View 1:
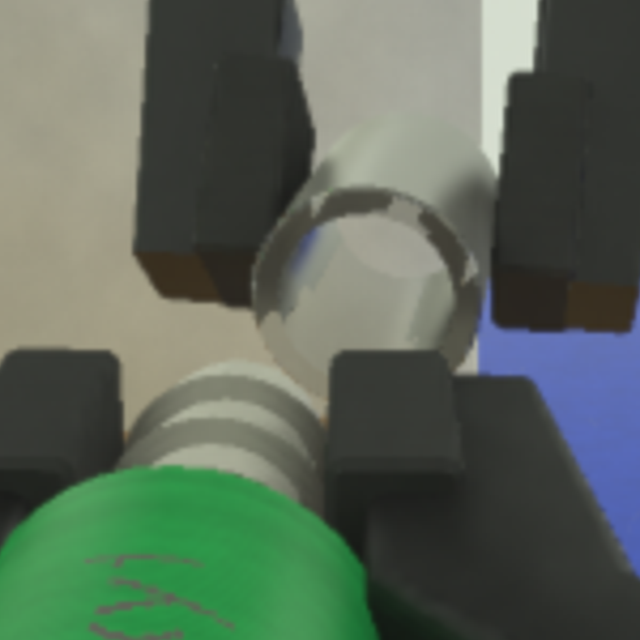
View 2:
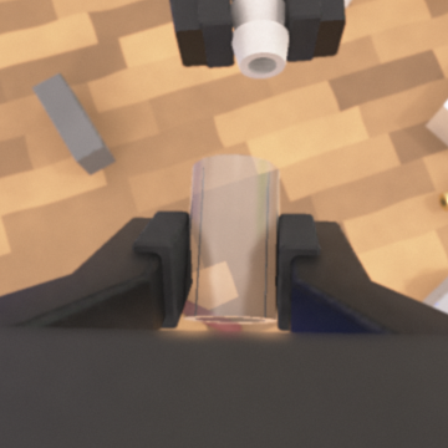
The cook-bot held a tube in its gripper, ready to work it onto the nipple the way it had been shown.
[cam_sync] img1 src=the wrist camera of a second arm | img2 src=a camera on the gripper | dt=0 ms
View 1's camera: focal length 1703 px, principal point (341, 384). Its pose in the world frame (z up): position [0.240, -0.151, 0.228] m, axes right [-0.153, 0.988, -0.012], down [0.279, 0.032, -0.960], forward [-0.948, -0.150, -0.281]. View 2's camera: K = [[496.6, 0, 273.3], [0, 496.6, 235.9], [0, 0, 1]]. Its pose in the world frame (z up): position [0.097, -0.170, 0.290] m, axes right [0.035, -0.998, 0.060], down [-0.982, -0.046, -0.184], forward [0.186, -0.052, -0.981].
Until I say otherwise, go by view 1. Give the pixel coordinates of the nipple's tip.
(240, 437)

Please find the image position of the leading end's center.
(365, 301)

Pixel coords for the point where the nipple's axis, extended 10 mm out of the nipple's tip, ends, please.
(255, 380)

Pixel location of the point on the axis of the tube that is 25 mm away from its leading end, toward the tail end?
(403, 215)

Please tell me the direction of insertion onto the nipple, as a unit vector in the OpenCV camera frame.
[-0.04, 0.33, -0.94]

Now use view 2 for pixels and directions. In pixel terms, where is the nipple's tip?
(262, 66)

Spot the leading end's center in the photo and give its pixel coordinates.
(236, 170)

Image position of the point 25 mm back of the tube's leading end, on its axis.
(231, 304)

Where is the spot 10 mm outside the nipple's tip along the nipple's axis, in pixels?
(265, 111)

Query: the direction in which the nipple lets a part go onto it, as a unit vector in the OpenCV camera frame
[-0.08, -0.97, 0.23]

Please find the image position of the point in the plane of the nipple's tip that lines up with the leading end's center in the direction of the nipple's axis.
(229, 63)

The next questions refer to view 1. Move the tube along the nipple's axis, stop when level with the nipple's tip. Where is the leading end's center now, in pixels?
(354, 414)

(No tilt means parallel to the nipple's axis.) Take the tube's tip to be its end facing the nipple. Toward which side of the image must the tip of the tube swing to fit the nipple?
Right

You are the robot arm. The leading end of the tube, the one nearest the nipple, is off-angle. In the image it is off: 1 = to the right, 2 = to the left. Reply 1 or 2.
2

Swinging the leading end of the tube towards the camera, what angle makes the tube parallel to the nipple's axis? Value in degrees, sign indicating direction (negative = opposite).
1

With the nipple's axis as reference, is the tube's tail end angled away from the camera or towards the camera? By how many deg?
Towards, 1 degree

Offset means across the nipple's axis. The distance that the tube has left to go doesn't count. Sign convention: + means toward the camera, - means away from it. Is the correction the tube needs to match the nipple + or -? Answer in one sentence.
The correction is -.

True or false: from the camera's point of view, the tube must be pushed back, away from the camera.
True

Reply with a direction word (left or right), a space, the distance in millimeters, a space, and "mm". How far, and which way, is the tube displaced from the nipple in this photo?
right 6 mm
